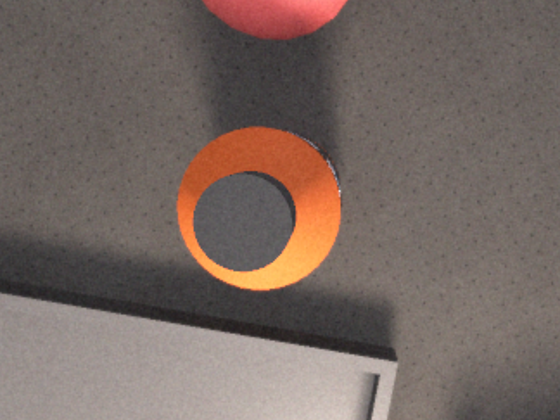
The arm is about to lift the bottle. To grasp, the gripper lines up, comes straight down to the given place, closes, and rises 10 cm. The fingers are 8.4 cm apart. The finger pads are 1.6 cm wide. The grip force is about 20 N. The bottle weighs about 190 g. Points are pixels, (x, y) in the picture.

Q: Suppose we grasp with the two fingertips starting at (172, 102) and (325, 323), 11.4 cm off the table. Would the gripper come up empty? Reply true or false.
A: false
